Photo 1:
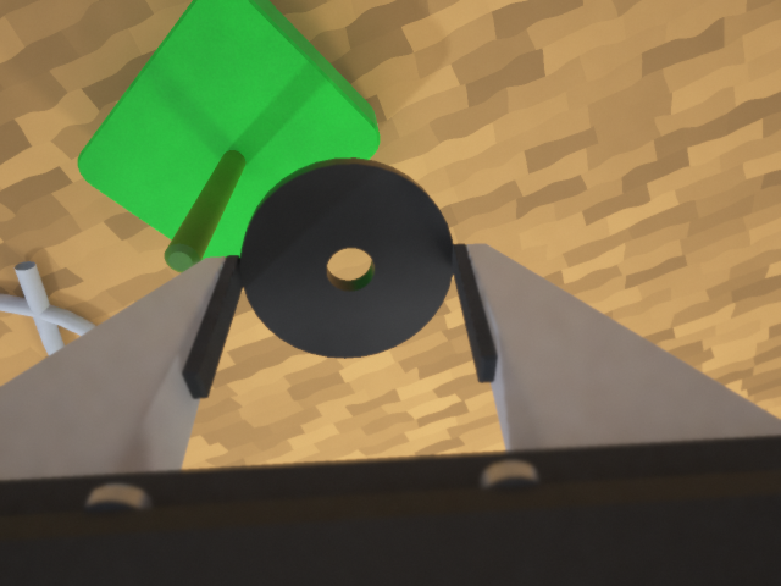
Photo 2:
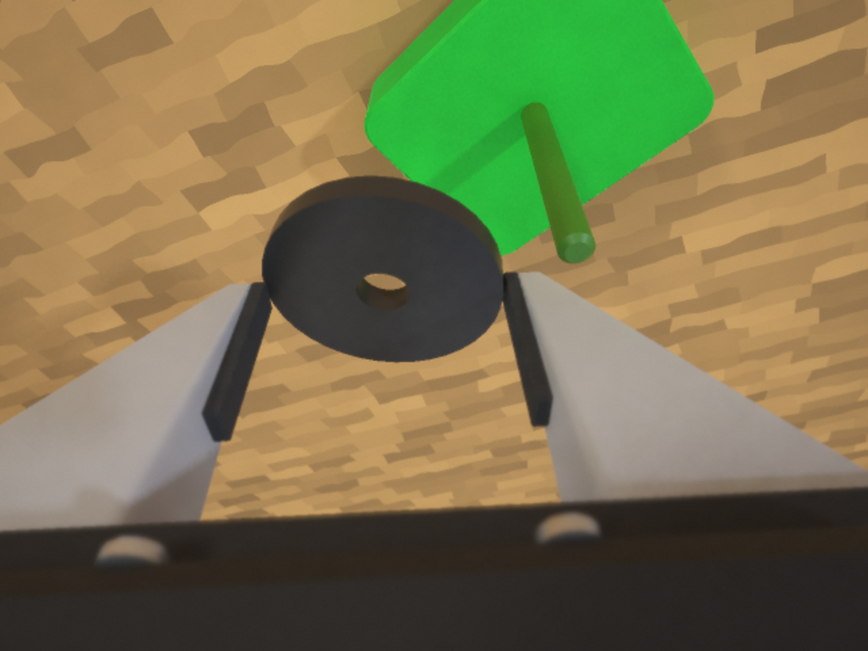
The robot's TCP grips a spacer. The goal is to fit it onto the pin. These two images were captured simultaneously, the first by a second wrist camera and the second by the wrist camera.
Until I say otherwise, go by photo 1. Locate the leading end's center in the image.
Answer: [348, 259]
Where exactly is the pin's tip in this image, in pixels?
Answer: [180, 261]
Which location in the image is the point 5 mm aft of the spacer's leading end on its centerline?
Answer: [350, 270]
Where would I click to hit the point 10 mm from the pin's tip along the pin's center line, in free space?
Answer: [165, 289]
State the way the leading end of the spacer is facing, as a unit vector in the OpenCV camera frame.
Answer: [-0.15, -0.44, 0.89]
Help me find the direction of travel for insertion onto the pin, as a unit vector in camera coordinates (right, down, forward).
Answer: [-0.09, -0.54, 0.84]
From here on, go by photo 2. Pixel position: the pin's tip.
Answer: [577, 252]
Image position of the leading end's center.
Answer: [386, 271]
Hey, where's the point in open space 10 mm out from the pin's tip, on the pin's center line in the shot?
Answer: [588, 288]
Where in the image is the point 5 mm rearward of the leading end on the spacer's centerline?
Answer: [382, 292]
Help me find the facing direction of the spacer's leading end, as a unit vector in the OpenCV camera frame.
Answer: [0.06, -0.76, 0.65]
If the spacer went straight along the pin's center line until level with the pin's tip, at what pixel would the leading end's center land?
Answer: [388, 255]
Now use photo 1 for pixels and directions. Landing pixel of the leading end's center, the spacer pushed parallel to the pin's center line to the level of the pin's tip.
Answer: [348, 248]
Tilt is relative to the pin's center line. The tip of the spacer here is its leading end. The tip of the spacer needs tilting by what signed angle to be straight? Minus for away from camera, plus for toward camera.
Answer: +7°
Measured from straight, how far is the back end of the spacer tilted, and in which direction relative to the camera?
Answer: 7°, toward the camera
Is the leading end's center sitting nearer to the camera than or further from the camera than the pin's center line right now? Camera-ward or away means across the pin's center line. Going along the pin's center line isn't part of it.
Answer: nearer
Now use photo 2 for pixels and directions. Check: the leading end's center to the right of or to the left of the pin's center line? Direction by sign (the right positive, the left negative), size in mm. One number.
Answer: -34.4
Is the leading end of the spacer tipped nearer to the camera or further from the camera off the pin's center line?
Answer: nearer
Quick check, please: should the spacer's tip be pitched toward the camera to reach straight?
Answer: No
